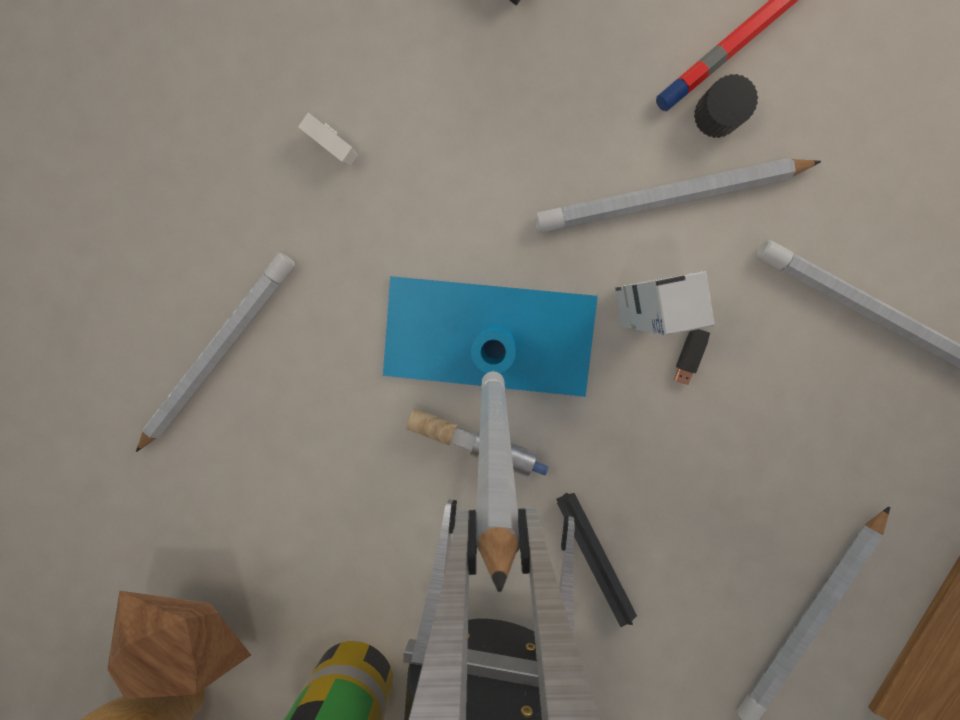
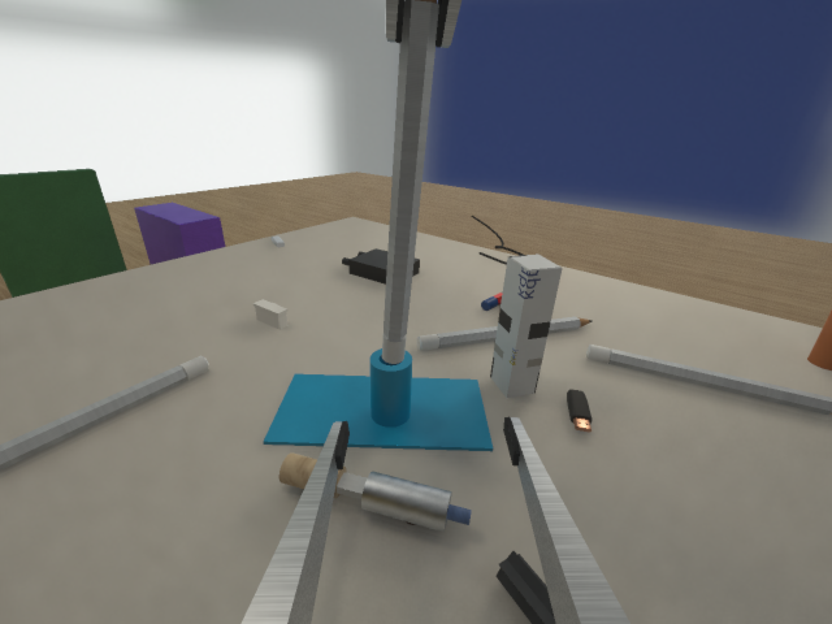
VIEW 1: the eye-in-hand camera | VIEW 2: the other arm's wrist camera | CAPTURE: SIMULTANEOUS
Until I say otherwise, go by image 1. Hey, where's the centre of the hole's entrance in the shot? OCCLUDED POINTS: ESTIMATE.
(493,352)
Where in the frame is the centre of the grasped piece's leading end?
(493,381)
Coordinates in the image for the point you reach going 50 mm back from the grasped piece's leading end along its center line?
(494,419)
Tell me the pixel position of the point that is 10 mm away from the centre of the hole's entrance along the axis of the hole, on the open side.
(492,354)
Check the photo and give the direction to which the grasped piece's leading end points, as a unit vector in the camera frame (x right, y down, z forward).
[0.02, -0.24, 0.97]
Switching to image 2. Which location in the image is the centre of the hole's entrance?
(391,358)
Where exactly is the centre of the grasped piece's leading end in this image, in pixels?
(392,357)
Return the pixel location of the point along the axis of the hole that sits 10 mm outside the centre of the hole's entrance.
(391,341)
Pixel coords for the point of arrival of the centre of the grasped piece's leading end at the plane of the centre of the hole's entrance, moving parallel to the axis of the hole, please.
(392,374)
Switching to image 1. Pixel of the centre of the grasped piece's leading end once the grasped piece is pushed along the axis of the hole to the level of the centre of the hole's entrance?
(493,378)
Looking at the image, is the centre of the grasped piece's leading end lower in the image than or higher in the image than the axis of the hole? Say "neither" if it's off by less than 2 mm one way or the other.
lower
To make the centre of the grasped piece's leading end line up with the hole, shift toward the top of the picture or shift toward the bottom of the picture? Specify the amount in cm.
up, 1.3 cm
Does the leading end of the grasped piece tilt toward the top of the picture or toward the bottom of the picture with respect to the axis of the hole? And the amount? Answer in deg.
up, 8°
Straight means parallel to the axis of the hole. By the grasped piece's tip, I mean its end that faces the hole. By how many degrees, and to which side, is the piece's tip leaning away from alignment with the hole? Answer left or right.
3 degrees, left
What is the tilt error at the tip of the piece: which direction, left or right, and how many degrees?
Left, 3°
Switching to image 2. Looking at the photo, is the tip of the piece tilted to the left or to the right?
To the left.
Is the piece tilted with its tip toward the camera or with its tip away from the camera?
It's tilted 8° with its tip away from the camera.
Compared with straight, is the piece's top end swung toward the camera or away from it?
The top end is swung toward the camera.
